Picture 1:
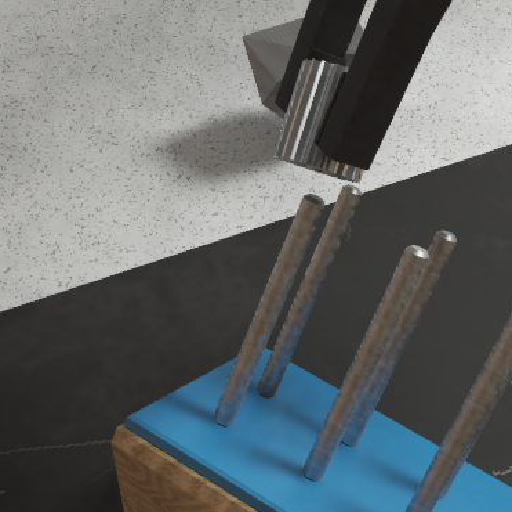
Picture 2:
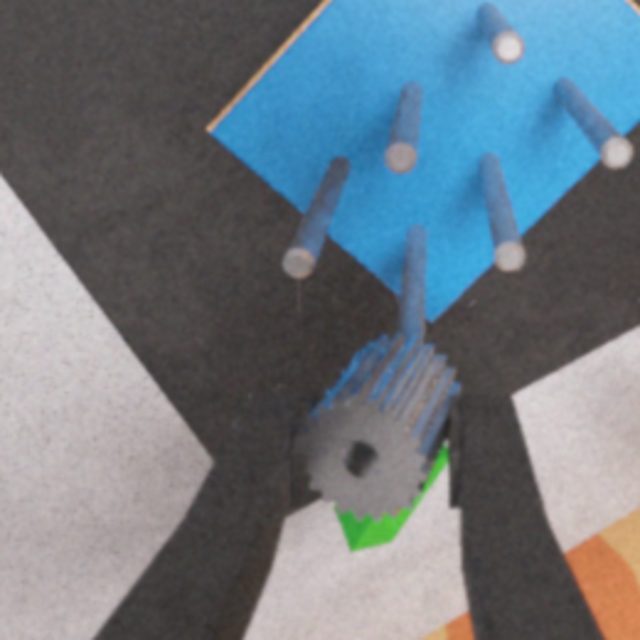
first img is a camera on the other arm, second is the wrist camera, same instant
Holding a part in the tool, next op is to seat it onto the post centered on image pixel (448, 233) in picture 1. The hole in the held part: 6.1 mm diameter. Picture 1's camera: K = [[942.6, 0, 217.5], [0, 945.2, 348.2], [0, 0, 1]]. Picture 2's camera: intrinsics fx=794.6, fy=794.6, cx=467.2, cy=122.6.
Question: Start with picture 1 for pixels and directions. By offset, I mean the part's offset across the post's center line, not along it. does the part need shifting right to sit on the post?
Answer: yes
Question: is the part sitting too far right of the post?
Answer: no
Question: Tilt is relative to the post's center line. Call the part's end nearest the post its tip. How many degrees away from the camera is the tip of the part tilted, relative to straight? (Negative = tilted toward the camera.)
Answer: -14°
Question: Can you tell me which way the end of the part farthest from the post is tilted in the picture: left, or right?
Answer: Left
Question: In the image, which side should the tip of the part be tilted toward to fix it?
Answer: Left
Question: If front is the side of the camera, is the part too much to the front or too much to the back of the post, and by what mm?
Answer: Too much to the front, 19.7 mm.
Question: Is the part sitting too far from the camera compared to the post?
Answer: No
